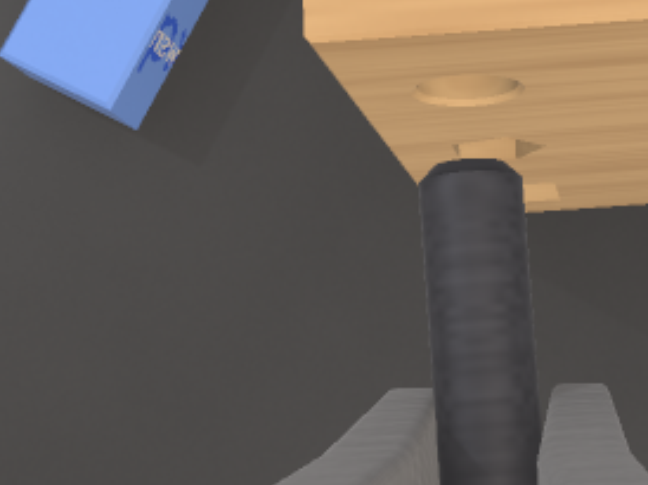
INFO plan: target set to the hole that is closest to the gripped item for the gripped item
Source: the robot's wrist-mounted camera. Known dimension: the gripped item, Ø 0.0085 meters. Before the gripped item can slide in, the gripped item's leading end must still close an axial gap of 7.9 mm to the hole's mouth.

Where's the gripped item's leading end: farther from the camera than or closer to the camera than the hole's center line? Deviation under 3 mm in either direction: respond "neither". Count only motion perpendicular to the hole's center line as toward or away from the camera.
Closer
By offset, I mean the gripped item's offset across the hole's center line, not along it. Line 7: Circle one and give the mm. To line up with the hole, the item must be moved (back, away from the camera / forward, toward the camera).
Back, away from the camera, 5.8 mm
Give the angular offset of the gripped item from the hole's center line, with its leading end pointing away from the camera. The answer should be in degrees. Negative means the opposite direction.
-2
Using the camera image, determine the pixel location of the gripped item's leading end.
x=469, y=165
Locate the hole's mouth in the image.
x=468, y=91
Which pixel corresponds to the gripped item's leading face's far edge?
x=469, y=172
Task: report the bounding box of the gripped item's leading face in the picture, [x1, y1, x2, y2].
[433, 157, 505, 172]
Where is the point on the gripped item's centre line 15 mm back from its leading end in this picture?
x=482, y=347
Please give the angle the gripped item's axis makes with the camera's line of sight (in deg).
79
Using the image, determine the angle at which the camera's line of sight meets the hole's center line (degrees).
74
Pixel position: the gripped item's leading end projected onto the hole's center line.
x=473, y=180
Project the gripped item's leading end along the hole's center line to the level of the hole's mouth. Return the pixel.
x=464, y=71
